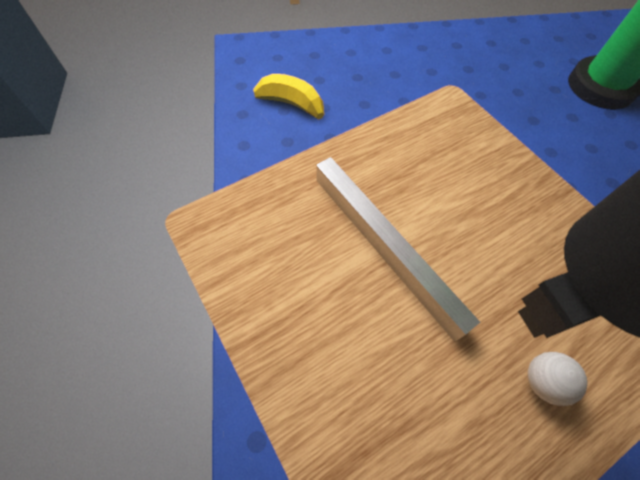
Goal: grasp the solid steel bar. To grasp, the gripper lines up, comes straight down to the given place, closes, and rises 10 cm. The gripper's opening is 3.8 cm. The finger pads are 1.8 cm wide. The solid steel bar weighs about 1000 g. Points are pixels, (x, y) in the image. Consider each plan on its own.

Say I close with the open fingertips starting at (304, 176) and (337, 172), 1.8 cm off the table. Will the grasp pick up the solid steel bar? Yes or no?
No

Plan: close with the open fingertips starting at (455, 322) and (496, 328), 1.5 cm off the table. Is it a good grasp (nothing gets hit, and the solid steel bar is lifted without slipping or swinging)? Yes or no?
No

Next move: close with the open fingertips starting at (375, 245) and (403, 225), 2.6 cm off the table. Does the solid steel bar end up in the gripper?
Yes.

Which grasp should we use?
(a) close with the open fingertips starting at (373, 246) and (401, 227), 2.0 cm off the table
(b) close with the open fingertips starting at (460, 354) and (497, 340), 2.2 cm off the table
(a)

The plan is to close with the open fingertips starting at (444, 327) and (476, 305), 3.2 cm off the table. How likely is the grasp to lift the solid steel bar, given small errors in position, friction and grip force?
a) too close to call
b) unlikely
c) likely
b

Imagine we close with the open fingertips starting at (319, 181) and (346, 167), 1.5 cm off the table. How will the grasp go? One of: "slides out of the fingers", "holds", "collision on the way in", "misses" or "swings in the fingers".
swings in the fingers
